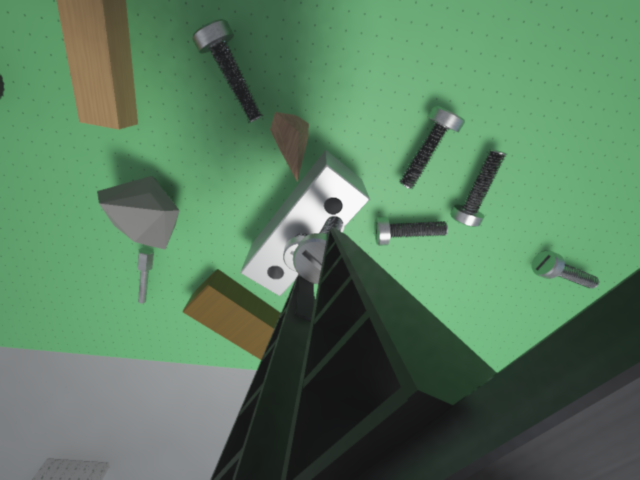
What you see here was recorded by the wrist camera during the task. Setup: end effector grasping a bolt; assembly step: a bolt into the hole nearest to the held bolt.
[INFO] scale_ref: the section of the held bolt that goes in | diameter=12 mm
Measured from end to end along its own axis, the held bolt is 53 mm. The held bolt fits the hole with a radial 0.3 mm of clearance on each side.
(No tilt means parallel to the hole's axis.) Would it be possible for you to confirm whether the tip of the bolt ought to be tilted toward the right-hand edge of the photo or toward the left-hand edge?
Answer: It ought to be tilted toward the left-hand edge.
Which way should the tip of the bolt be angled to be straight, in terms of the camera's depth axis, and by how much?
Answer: Toward the camera, 8°
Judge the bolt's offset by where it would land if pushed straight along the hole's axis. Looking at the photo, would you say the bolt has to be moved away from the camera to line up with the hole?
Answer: No
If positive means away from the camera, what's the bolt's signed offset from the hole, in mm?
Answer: +5.5 mm
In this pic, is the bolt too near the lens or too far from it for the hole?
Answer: Too far
